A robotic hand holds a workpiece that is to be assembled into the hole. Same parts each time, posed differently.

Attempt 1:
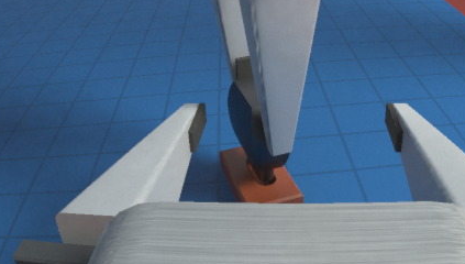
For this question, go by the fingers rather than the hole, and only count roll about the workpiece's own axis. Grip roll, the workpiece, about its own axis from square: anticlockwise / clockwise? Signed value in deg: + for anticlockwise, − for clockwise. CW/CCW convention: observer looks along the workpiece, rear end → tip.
0
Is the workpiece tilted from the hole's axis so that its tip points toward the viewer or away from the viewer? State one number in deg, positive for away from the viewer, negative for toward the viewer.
0
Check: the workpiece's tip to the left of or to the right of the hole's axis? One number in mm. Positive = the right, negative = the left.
0.0
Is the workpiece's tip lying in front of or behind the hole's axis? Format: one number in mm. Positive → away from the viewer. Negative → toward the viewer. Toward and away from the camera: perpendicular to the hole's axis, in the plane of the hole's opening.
0.0
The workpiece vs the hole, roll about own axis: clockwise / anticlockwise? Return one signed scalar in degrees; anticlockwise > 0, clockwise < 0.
0
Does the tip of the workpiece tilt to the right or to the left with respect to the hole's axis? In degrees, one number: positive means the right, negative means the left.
0
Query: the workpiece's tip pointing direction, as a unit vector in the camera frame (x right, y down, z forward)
[0.02, 0.87, 0.48]
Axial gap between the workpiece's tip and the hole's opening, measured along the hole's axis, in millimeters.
0.9 mm

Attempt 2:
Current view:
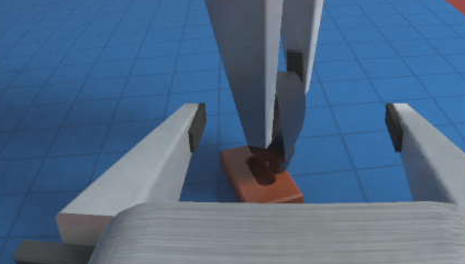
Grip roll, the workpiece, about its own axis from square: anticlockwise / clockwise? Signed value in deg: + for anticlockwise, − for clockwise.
5
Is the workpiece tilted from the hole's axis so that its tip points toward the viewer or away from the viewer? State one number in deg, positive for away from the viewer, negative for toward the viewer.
-4
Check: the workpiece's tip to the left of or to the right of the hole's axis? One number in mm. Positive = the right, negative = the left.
8.4
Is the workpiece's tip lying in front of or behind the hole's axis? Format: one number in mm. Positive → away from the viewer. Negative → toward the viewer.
3.1
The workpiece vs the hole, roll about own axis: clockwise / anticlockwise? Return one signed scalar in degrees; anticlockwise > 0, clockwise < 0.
-36
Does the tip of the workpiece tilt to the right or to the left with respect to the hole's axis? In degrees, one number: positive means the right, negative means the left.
4
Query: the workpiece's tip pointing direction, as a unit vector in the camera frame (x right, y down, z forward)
[0.09, 0.90, 0.43]
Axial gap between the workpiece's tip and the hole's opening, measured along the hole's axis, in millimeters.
1.2 mm

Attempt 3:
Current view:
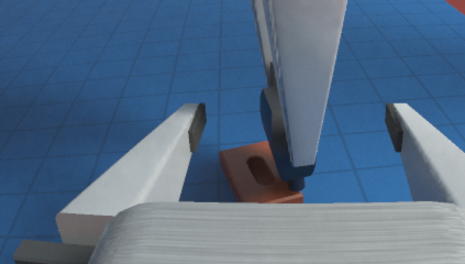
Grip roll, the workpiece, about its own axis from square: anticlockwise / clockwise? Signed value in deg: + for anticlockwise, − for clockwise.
0
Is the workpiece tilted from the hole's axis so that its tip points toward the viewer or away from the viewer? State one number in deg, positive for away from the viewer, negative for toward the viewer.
-5
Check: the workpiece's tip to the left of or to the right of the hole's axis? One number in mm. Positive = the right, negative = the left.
11.6
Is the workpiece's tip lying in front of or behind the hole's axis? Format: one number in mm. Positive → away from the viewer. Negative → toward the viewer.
-7.7
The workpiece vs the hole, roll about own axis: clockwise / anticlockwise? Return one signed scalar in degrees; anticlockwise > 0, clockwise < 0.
-10
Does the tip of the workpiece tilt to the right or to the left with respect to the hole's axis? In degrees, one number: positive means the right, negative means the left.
6
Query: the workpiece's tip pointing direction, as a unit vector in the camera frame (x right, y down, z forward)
[0.13, 0.90, 0.41]
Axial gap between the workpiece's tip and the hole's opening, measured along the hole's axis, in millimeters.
1.1 mm

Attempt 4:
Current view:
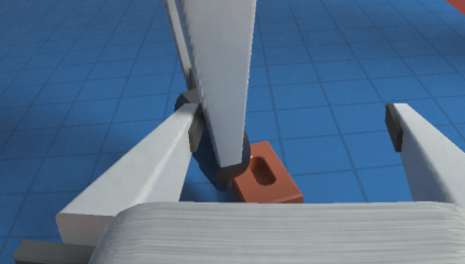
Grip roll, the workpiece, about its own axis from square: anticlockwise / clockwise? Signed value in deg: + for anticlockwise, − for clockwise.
14
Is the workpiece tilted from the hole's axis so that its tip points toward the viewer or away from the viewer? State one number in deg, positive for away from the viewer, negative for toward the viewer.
5
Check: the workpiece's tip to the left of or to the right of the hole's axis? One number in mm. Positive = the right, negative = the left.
-16.5
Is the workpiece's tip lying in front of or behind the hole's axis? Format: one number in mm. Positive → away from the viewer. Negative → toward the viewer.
-2.8
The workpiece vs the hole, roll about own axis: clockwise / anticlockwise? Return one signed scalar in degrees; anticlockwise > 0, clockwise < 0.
14
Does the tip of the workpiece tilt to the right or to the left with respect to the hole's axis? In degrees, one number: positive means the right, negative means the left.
-1
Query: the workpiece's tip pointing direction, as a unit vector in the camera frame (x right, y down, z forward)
[-0.02, 0.83, 0.56]
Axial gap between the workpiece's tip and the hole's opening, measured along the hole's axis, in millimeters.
0.9 mm

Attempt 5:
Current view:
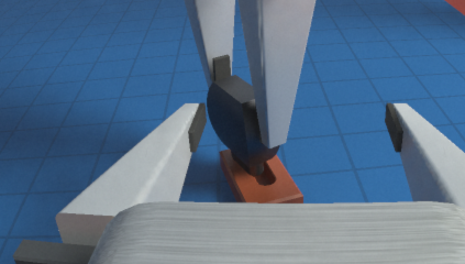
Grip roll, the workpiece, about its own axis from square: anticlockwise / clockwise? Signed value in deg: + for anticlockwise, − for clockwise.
0
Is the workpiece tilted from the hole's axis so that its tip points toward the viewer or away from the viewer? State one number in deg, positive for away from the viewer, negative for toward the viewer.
0
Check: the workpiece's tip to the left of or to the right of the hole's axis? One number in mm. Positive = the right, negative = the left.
-4.6
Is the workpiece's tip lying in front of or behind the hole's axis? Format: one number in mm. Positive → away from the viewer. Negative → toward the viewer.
3.8
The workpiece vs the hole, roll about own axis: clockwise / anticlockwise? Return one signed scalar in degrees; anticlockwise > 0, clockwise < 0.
13
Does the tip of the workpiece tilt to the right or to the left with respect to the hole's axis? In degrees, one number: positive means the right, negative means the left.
2
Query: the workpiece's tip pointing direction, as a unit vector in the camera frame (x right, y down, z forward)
[0.05, 0.88, 0.48]
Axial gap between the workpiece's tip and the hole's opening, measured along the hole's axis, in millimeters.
0.4 mm

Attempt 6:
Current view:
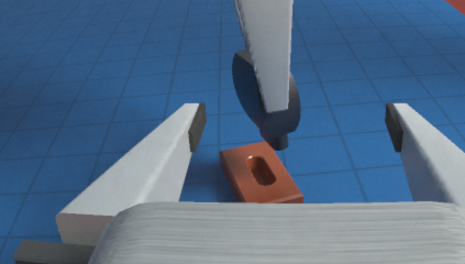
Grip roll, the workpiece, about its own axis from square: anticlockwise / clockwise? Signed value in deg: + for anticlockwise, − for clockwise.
12
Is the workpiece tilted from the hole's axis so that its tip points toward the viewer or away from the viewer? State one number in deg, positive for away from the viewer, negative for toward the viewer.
-6
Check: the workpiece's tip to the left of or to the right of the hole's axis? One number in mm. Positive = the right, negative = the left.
5.6
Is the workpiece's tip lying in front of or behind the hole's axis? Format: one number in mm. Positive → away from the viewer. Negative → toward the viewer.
-1.4
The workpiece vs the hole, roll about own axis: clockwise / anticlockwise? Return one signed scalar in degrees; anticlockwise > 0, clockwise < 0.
2
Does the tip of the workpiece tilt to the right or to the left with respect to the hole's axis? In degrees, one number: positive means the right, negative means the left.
8
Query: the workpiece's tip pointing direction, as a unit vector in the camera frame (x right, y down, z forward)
[0.16, 0.90, 0.39]
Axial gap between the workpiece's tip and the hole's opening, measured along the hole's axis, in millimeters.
13.2 mm

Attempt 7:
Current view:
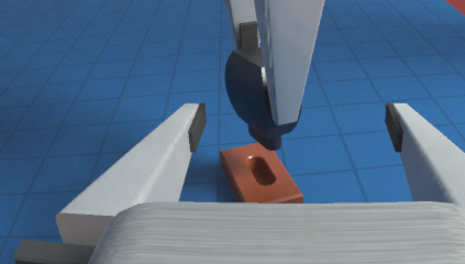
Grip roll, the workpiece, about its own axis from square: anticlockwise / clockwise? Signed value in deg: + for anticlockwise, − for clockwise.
10
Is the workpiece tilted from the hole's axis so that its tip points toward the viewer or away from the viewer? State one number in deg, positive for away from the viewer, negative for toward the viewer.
-4
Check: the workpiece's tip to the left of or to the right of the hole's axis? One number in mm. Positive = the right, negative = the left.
2.3
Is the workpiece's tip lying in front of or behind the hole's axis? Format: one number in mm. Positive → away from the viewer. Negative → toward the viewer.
0.9
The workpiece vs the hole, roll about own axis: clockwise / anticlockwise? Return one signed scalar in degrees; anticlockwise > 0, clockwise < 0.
10
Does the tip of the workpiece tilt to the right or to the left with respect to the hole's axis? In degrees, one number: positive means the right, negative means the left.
1
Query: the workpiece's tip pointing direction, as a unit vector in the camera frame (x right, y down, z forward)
[0.04, 0.90, 0.43]
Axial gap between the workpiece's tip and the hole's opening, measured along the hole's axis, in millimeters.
12.1 mm

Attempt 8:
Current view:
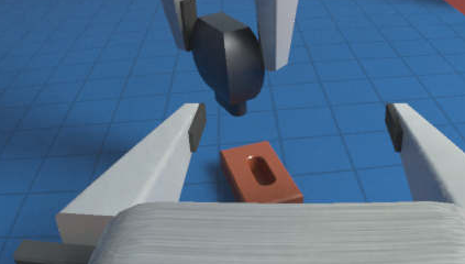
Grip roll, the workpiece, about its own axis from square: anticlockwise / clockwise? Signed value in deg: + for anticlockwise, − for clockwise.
-24
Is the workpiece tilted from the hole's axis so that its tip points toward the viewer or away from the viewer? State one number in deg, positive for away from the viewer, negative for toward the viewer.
-1
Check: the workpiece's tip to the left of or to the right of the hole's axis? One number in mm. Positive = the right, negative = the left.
-8.6
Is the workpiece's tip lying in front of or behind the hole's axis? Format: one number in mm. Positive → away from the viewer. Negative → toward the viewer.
7.4
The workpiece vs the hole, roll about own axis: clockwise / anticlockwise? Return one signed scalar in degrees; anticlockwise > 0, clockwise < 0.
11
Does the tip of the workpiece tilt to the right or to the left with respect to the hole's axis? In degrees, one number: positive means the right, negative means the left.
1
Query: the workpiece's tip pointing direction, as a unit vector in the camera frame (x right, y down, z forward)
[0.04, 0.88, 0.47]
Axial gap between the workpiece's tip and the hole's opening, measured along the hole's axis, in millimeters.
23.1 mm
